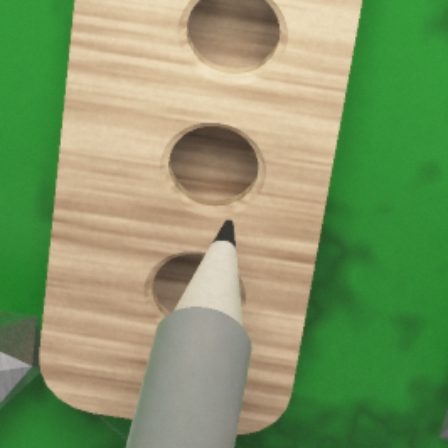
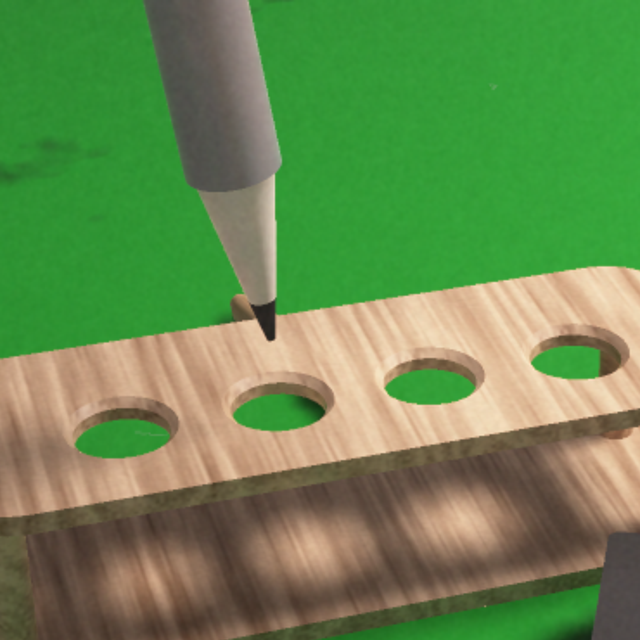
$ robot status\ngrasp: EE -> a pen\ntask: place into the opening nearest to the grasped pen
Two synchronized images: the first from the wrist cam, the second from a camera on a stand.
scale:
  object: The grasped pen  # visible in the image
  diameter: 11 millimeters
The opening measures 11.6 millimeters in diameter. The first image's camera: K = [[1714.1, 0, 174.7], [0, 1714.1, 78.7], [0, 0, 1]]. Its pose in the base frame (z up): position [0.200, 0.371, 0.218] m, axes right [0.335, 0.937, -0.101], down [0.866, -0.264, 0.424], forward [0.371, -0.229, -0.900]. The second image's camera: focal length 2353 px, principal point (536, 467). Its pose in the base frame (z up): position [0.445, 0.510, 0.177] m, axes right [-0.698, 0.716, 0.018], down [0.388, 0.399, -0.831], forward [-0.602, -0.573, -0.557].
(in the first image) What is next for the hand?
Swing the pen's tail end 2° to the right and 8° toward the viewer, pivoting on its leading end. Move the pen 3.0 mm to the left and 1.1 mm toward the viewer. Then push it straight in.
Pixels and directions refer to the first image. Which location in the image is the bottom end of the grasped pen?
(229, 222)
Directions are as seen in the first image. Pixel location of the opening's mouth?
(212, 170)
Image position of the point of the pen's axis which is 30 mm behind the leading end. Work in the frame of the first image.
(192, 392)
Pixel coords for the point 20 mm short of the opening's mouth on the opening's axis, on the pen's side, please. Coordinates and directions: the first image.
(199, 251)
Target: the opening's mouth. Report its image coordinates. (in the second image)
(278, 400)
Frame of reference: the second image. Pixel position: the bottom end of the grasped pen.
(271, 338)
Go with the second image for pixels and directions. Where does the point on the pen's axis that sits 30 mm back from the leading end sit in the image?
(219, 106)
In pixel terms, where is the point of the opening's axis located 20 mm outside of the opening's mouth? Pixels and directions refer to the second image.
(270, 254)
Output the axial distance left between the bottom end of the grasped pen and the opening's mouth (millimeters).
10.5 mm
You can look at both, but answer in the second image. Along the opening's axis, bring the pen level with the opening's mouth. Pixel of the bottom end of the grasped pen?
(275, 414)
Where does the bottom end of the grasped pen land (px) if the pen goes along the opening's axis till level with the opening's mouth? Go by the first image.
(235, 181)
